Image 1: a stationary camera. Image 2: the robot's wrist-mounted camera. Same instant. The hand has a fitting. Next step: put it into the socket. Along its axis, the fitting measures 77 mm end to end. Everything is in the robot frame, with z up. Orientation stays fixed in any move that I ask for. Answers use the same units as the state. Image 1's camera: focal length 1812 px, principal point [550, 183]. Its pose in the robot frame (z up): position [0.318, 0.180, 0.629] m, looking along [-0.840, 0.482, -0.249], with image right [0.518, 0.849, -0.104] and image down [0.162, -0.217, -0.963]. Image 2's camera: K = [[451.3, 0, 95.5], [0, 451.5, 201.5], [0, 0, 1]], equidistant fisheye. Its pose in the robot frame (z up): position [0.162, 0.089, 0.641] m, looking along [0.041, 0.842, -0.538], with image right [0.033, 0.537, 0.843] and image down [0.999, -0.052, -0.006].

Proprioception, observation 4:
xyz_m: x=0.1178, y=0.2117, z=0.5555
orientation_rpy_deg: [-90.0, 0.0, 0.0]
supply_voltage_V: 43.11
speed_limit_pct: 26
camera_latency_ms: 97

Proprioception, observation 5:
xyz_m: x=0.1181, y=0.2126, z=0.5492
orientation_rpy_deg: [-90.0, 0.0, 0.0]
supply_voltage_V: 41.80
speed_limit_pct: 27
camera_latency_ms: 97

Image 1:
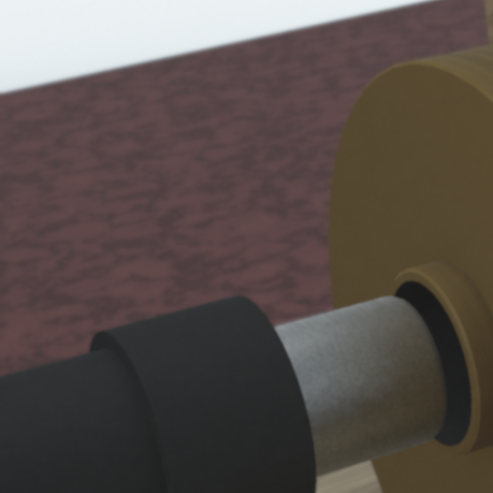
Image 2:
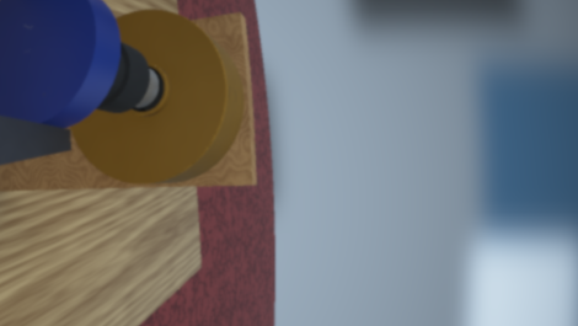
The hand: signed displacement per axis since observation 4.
x=0.0003, y=0.0009, z=-0.0063
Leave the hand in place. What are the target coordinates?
x=0.1181, y=0.2126, z=0.5492
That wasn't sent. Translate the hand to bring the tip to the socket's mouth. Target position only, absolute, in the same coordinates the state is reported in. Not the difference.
x=0.1185, y=0.2149, z=0.5492
